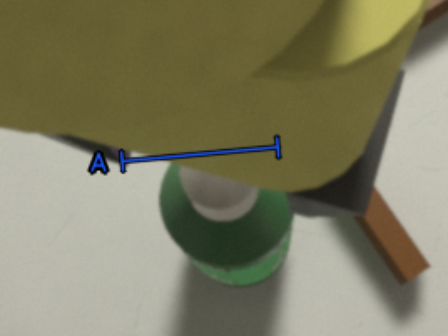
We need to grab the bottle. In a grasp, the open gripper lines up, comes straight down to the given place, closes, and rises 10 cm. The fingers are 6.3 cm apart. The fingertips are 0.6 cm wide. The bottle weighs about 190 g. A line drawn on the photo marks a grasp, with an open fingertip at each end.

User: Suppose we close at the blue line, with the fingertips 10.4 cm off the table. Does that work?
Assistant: No.
